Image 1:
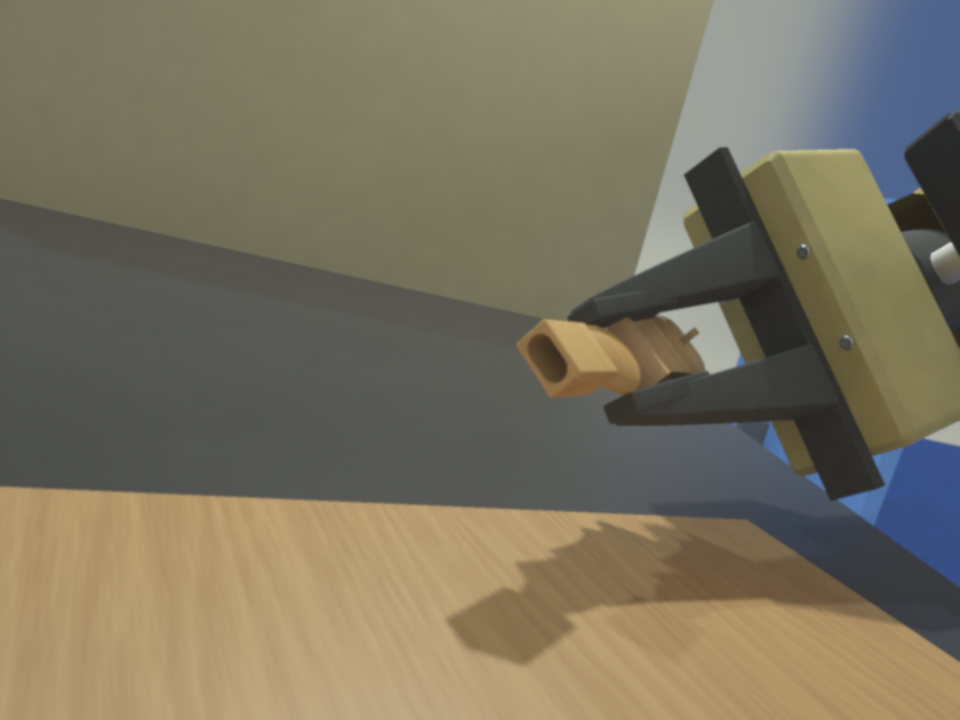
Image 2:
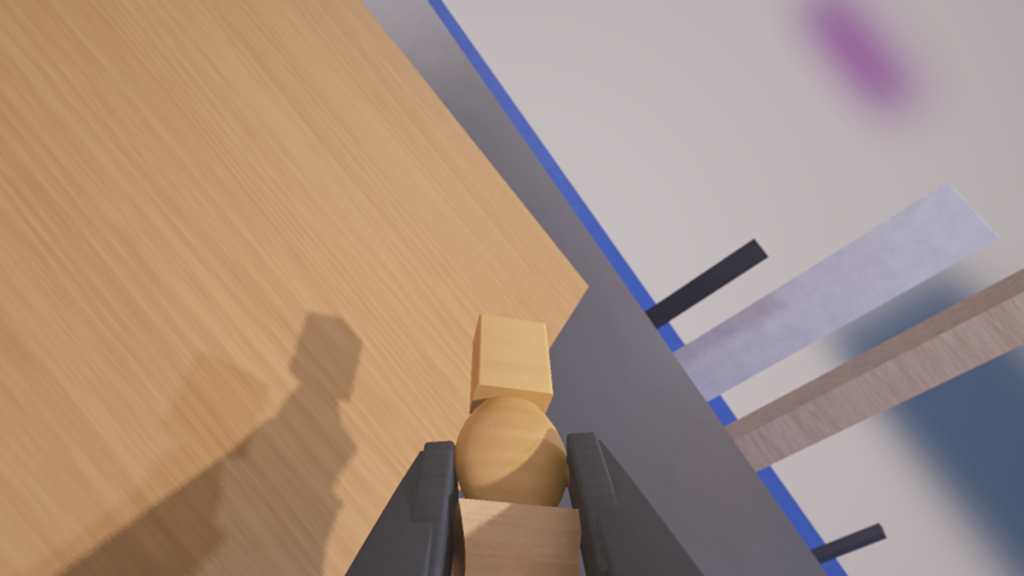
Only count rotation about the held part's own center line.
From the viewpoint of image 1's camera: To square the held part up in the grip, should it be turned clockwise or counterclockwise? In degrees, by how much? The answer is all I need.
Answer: clockwise, 14 degrees

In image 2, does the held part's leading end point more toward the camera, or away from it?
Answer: away
